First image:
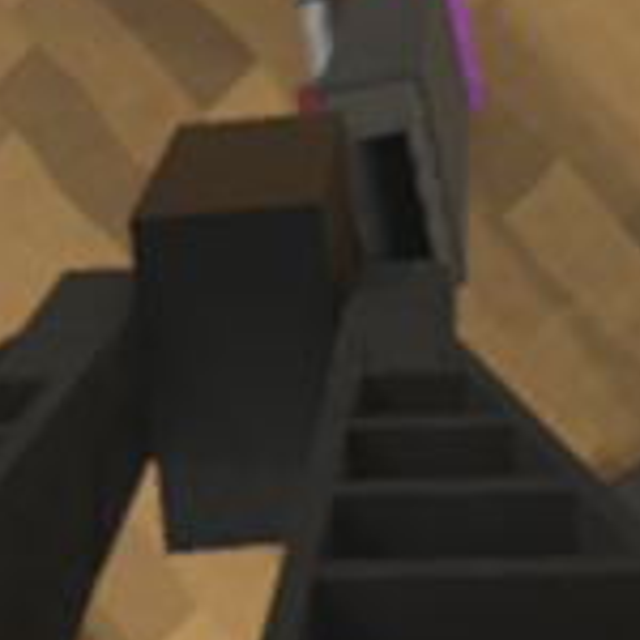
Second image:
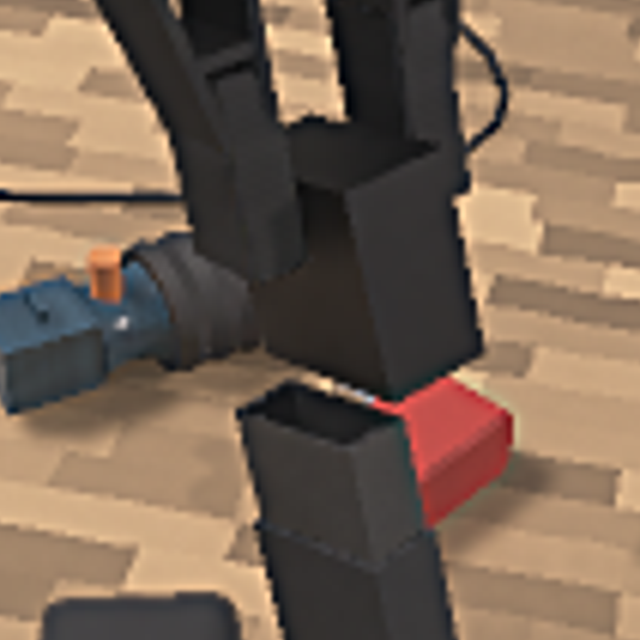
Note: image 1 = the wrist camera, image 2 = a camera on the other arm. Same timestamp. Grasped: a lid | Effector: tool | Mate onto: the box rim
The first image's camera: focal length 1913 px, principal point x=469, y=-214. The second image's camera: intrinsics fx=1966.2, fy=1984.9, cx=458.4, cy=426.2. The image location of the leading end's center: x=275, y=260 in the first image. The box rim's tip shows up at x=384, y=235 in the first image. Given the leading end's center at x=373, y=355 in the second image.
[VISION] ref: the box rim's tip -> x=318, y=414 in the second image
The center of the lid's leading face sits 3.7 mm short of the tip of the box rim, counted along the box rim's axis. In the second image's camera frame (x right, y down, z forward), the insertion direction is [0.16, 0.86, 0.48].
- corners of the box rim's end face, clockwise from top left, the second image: x=234, y=411, x=288, y=378, x=405, y=416, x=350, y=452

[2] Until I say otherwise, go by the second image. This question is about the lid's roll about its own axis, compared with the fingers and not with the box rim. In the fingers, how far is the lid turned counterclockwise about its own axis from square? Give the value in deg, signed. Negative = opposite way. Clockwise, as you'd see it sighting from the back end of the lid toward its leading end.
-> +4

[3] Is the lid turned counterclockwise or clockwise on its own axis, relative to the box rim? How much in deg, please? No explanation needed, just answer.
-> 6 degrees clockwise

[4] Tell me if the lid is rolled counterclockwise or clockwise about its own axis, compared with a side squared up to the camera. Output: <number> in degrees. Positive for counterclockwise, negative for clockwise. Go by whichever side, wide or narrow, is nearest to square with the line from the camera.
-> +32
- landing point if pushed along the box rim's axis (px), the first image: x=278, y=248
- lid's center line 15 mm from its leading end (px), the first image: x=259, y=317

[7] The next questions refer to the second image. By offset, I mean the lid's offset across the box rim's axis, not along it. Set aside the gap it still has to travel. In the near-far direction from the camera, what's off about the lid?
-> It's too far from the camera.
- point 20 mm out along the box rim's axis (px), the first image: x=374, y=302
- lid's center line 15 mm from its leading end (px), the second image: x=349, y=251

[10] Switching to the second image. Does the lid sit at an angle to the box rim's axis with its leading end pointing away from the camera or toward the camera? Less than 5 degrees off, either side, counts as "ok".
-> ok
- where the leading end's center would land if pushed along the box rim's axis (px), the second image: x=378, y=380
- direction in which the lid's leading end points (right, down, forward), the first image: [-0.01, -0.09, 1.00]
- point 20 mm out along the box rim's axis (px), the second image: x=287, y=275

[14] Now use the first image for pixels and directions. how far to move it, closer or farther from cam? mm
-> closer, 4 mm

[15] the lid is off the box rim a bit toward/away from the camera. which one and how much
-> away, 4 mm
